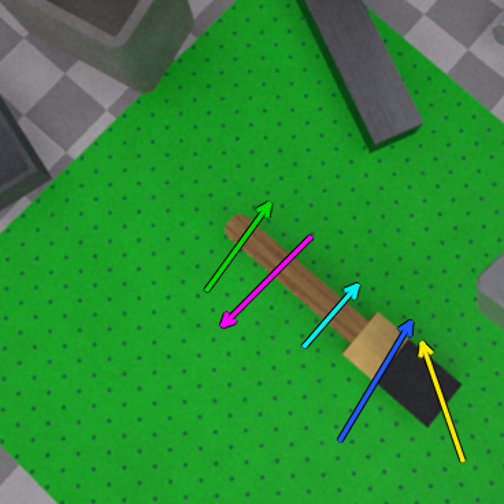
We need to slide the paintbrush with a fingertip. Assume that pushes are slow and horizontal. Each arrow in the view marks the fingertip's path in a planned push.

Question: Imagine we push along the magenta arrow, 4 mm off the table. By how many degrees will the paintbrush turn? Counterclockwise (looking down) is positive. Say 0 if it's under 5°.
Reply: 35
